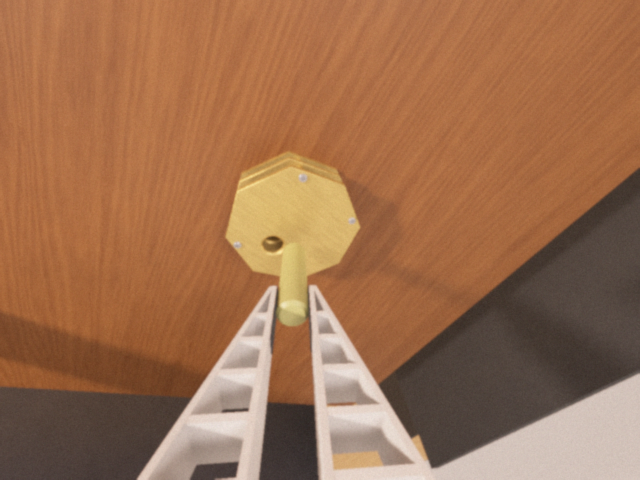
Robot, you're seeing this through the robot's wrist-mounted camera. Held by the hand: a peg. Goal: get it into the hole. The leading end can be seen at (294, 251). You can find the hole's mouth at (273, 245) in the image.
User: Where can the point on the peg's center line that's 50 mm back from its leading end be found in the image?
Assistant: (293, 286)
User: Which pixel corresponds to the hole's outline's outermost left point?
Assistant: (262, 246)
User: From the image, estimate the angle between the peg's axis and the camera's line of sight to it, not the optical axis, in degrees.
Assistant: 27 degrees
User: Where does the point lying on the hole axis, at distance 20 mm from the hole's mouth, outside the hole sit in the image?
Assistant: (273, 261)
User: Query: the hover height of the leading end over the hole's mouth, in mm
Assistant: 13 mm
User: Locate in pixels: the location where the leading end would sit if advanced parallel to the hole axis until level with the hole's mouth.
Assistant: (293, 241)
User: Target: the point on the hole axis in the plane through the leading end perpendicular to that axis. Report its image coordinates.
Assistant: (273, 255)
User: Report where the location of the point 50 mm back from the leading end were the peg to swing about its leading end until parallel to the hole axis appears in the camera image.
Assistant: (299, 298)
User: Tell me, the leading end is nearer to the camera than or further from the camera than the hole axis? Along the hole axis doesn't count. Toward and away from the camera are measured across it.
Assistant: Nearer
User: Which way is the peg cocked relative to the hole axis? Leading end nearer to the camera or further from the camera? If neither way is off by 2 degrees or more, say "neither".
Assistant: Further
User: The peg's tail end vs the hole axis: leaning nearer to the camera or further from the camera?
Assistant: Nearer
